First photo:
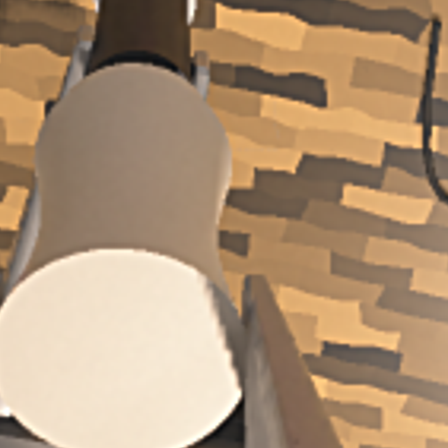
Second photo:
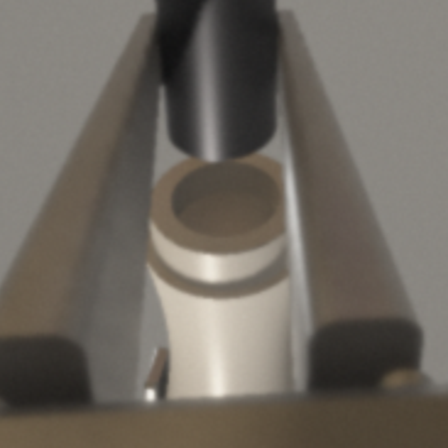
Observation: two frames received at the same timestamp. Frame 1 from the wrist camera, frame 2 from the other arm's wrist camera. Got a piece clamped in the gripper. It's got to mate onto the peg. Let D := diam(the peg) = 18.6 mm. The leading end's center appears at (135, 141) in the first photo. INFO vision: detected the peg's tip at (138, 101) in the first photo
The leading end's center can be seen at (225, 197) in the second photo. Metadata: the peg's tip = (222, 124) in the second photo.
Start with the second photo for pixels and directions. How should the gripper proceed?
It's lined up and straight, so slide it straight on.
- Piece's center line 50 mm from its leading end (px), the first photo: (123, 311)
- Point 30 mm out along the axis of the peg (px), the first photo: (132, 180)
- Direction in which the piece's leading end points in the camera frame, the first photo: [-0.05, -0.53, 0.85]
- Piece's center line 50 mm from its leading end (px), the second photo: (234, 380)
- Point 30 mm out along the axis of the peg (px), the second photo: (228, 253)
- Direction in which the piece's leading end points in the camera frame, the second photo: [0.01, -0.86, -0.51]
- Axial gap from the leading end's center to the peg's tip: 16.2 mm
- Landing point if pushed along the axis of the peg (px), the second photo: (222, 124)
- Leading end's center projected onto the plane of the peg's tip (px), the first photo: (138, 101)
